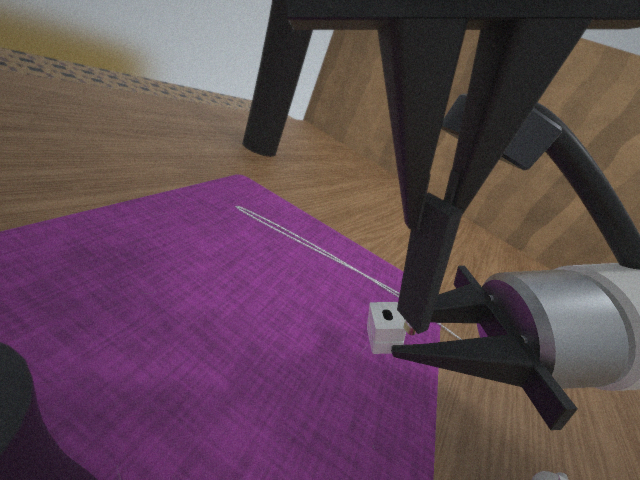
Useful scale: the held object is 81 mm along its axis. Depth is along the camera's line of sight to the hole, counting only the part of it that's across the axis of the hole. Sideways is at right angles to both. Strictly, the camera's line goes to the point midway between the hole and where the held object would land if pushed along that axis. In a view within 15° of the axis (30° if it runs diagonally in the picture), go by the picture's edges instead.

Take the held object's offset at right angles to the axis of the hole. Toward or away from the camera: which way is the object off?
Toward the camera

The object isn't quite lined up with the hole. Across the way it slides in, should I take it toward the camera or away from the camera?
away

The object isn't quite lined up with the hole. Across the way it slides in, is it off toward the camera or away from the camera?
toward

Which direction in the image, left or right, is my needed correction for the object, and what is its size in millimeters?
Left, 13.7 mm

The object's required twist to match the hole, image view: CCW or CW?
CW

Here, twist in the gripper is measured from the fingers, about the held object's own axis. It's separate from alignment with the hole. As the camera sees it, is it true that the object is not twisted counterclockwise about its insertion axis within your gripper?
No

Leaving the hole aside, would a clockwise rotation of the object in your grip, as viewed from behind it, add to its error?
No

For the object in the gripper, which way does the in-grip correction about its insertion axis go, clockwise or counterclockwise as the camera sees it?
clockwise

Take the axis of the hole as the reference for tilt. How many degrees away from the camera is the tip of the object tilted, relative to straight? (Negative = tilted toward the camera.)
6°

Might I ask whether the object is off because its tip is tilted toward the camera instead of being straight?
No

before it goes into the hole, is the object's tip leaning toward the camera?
no
